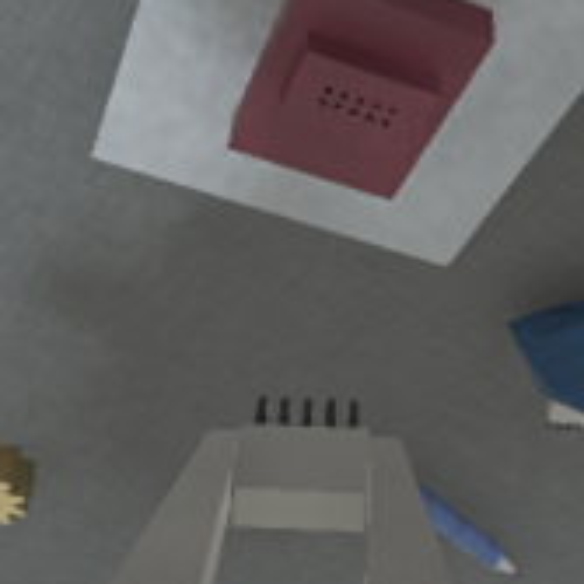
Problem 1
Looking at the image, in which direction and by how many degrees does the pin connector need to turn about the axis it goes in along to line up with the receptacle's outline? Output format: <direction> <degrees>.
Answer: clockwise 21
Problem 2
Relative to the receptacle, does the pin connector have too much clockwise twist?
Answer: No.
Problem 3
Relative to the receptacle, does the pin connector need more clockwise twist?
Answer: Yes.
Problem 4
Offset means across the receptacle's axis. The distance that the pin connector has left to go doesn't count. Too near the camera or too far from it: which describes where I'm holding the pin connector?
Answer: Too near the camera.
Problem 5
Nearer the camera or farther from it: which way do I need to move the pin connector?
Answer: Farther from it.
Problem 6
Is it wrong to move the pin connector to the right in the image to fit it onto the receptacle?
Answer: No
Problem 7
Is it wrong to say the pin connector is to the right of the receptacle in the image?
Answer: Yes
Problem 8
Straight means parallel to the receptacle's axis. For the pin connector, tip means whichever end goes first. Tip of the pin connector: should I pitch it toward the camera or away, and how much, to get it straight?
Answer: Toward, 16°
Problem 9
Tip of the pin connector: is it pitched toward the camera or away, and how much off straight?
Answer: Away, 16°
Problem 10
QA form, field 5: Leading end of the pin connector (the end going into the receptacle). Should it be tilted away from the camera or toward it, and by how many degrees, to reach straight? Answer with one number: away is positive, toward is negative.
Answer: -16°
